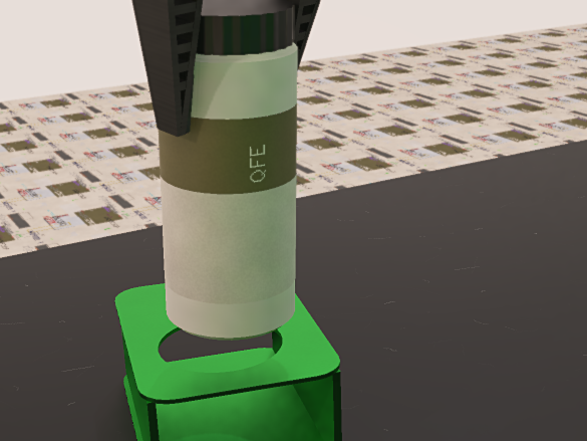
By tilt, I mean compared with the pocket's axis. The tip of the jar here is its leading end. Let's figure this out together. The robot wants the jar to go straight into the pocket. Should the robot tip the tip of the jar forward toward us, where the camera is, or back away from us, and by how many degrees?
Forward toward us, 2 degrees.

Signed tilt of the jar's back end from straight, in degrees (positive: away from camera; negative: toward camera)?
-2°

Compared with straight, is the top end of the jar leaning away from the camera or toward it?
Toward

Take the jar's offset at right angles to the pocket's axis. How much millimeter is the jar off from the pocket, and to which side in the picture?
4.6 mm to the right

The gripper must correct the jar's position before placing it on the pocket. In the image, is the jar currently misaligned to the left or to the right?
To the right

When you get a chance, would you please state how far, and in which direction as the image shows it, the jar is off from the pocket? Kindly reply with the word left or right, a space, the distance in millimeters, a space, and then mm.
right 4.6 mm

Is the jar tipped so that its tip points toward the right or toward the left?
Its tip points toward the left.

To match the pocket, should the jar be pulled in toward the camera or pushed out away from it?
Pushed out

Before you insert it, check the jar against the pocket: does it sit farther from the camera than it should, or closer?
Closer

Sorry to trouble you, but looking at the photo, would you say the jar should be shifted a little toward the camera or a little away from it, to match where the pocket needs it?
away
